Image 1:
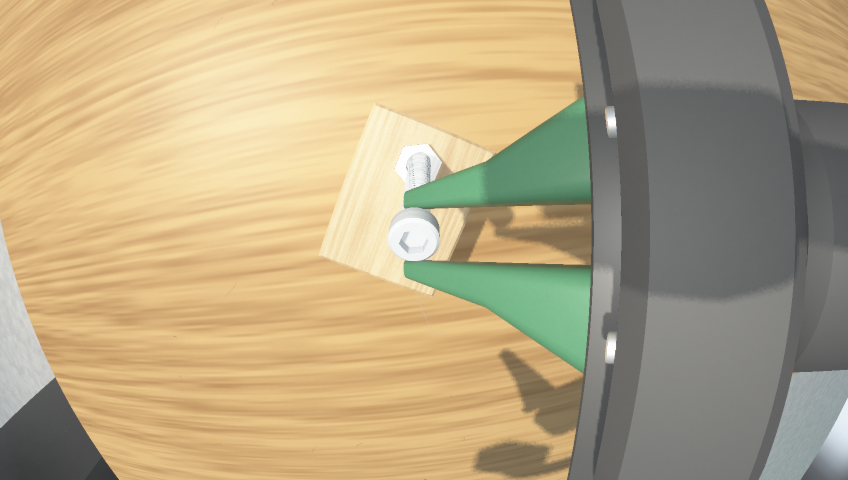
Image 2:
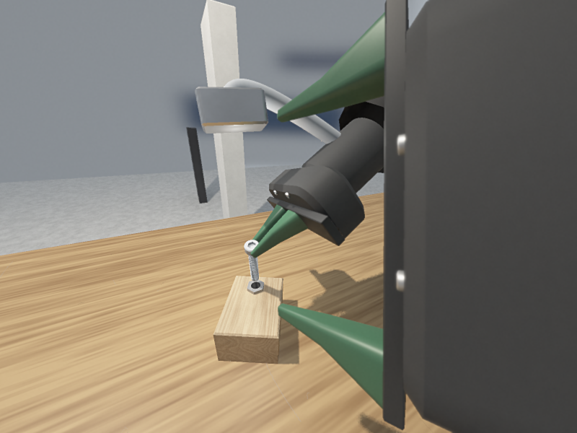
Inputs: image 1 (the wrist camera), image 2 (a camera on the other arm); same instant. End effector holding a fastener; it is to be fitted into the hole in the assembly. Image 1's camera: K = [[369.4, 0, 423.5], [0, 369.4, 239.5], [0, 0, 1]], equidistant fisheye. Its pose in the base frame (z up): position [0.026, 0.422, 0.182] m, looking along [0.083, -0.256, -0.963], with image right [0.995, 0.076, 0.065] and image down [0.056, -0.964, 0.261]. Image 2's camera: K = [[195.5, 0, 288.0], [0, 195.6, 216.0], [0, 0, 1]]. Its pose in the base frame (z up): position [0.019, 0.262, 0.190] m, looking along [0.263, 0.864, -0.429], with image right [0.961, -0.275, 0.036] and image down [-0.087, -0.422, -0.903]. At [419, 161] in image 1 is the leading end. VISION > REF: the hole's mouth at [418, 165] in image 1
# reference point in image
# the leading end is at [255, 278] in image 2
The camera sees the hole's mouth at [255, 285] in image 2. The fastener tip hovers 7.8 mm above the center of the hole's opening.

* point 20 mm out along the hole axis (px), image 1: [421, 169]
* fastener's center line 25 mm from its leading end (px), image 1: [417, 190]
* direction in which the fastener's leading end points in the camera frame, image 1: [0.02, -0.54, 0.84]
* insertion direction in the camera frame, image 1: [-0.07, -0.26, 0.96]
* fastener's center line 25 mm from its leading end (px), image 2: [253, 264]
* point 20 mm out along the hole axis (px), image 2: [254, 269]
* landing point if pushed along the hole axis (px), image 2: [255, 283]
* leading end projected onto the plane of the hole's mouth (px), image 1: [418, 160]
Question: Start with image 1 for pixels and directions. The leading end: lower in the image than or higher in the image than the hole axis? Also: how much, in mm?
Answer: higher, 2.0 mm
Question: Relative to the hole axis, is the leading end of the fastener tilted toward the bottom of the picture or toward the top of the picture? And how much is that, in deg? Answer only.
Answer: up, 18°
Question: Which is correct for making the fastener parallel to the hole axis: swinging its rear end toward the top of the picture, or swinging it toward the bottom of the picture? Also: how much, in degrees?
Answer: up, 18°
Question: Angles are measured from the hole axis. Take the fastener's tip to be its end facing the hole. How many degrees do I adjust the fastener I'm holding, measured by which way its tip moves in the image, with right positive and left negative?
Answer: -5°
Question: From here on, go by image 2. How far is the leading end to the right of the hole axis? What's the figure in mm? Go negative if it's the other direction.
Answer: -0.2
